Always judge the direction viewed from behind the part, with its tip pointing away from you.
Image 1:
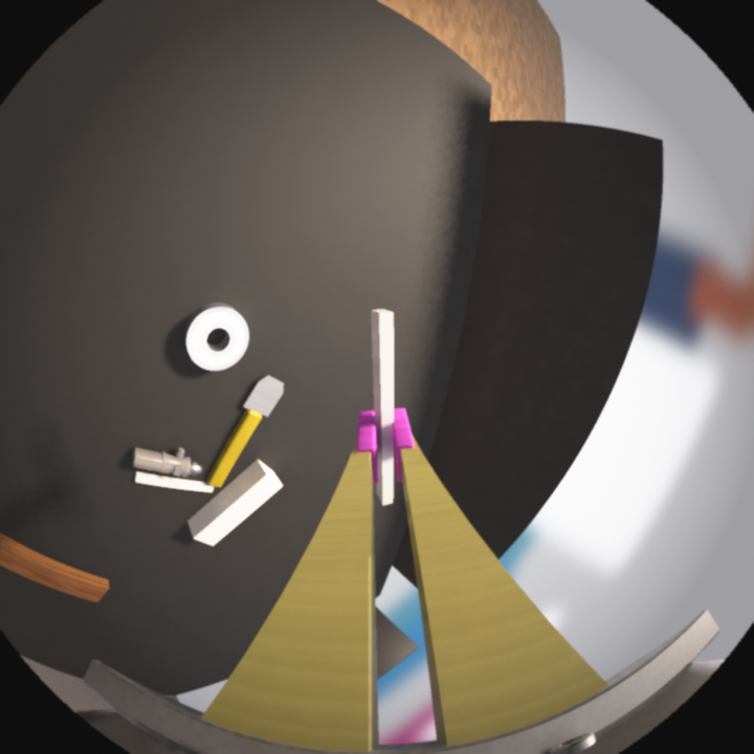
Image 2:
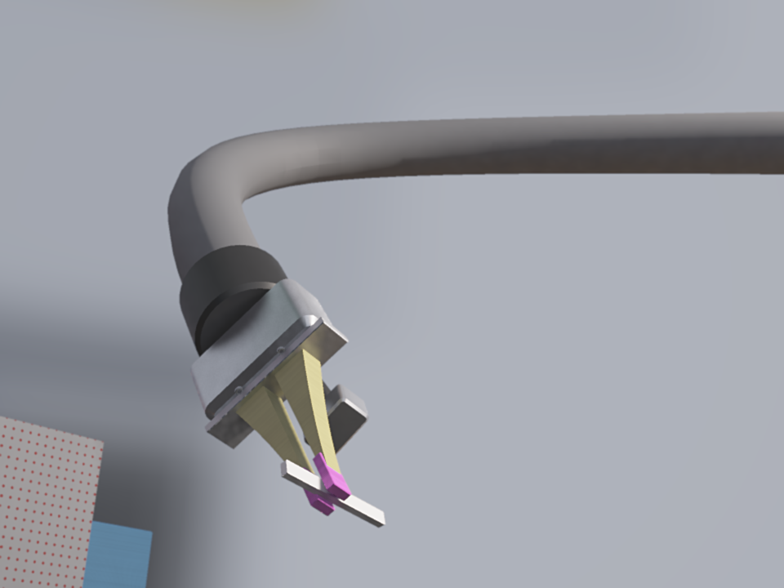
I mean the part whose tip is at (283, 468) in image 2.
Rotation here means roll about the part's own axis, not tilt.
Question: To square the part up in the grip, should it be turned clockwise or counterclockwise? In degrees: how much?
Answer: clockwise, 18°
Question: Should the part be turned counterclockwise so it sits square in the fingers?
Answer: no
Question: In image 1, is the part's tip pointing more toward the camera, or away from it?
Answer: away
